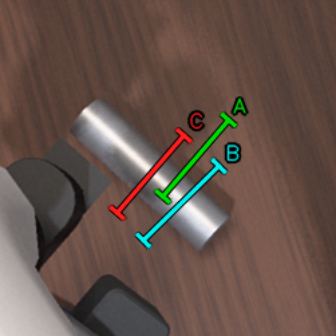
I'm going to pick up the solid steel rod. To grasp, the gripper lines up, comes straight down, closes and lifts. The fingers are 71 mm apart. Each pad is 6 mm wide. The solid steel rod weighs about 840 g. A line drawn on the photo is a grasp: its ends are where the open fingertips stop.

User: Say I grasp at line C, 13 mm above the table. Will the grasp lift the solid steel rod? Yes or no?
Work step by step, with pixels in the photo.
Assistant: Open fingertips: (117, 212) and (183, 135)
Way in: clear.
The fingers overlap it by 20 mm from their tips.
Width at the pads: 33 mm
Once gripped, the pads press on it head-on.
Weight: about 840 g
Center of mass: (150, 173), 1 mm horizontally from the middle of where it's gripped
The pads can hold that.
Answer: Yes
